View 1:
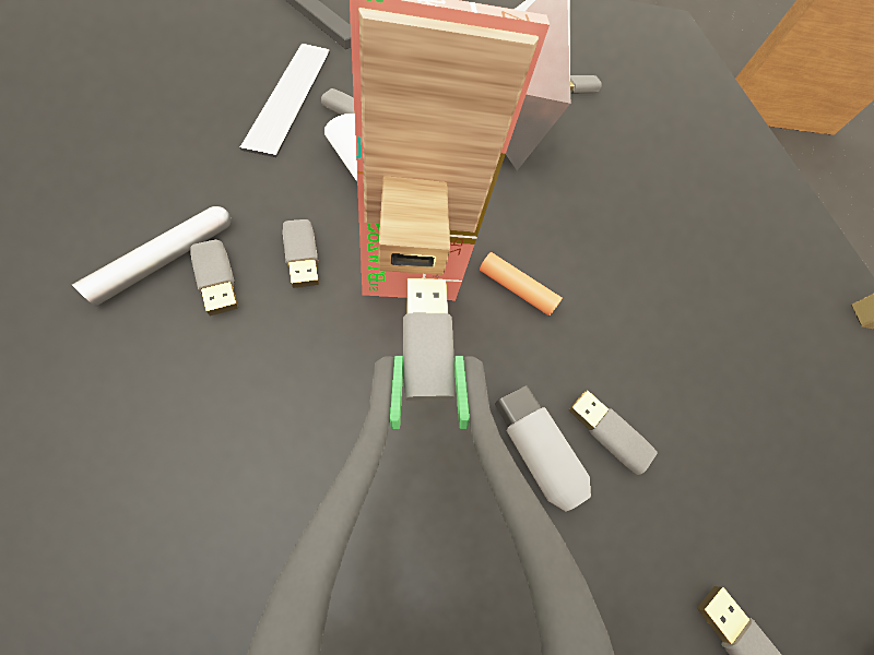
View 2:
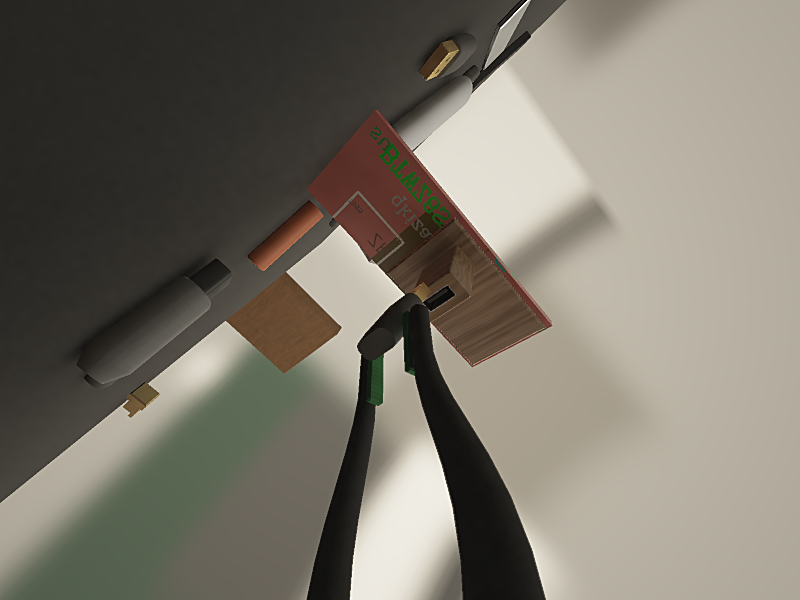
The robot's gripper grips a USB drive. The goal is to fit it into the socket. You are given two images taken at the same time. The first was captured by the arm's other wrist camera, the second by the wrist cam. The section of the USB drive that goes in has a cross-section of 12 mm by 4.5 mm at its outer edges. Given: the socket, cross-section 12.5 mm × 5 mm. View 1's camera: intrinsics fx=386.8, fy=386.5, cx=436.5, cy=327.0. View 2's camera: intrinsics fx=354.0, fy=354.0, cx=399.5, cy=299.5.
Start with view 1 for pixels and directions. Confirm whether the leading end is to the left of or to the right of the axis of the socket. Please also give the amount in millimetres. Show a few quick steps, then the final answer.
Leading end at (426, 281), socket at (413, 260)
Gap along the axis ≈ 2.4 mm
Pushed straight in, it lands at (426, 275)
Its miss has a component of 12.8 px right
Scale that way ≈ 3.25 px/mm
Offset = 12.8 / 3.25 = 3.9 mm
Answer: right, 3.9 mm
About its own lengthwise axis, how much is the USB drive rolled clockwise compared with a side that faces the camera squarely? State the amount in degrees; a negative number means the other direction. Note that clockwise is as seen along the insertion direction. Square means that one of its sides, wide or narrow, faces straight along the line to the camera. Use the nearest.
6
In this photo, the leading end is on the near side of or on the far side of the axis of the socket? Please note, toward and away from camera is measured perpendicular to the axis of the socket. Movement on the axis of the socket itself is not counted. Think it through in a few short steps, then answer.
View 1: leading end at (426, 281), socket at (413, 260)
View 2: leading end at (416, 294), socket at (438, 298)
Let g be the gap along the axis, d the offset away from view 1's camera, and s the offset to the right in view 1
s ≈ 3.9 mm
In view 1 it looks 6.5 mm out along the axis: 0.78 g + 0.62 d - 0.01 s = 6.5
In view 2 it looks -8.5 mm across the axis (right is positive): -0.88 d - 0.48 s = -8.5
Solving: g = 2.4 mm, d = 7.5 mm
Answer: far side
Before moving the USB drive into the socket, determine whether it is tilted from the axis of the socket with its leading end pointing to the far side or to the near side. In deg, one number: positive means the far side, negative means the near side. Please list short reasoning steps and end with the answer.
If it were straight, the USB drive would be seen about 55° from end-on
It's seen about 62° from end-on
Its rear end leans 62 - 55 = 7° to the far side, so its leading end points to the near side
Answer: -7
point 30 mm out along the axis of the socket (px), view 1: (412, 351)
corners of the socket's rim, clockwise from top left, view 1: (392, 253), (434, 256), (432, 267), (391, 264)
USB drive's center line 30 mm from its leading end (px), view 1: (429, 375)
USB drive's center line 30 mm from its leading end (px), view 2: (384, 333)
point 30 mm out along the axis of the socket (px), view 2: (424, 345)
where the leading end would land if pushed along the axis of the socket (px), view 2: (417, 291)
